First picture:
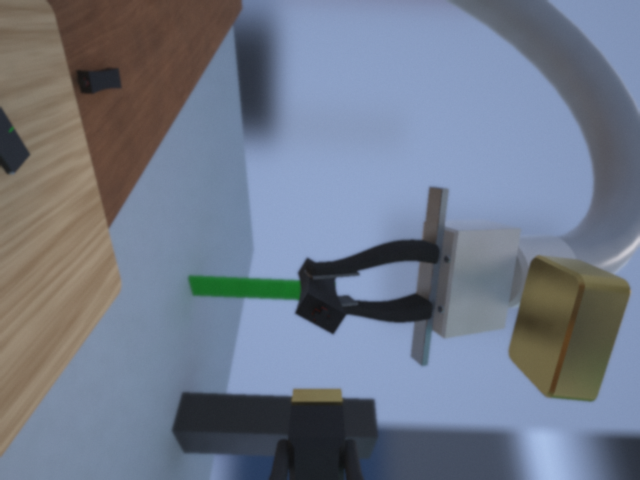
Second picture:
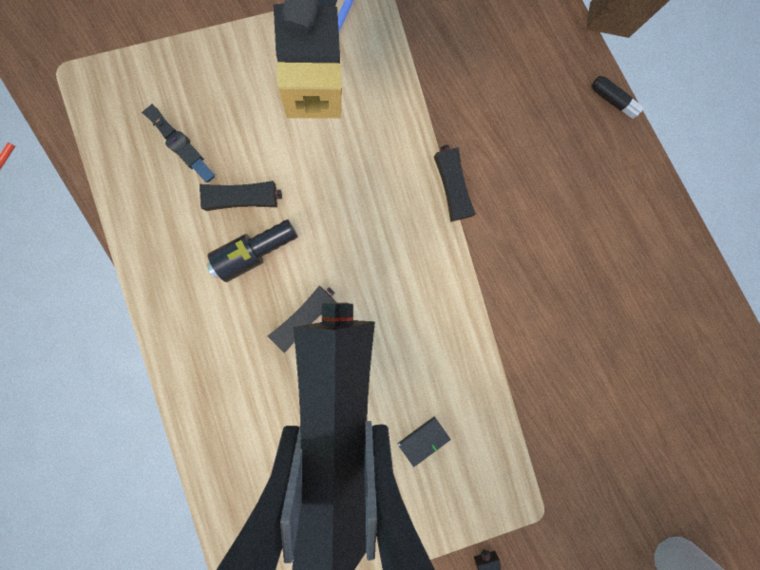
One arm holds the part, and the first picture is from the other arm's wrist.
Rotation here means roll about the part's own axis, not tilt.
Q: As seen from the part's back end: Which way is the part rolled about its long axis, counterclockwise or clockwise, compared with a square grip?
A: counterclockwise
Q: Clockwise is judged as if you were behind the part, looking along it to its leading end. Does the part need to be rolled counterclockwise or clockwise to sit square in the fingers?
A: clockwise
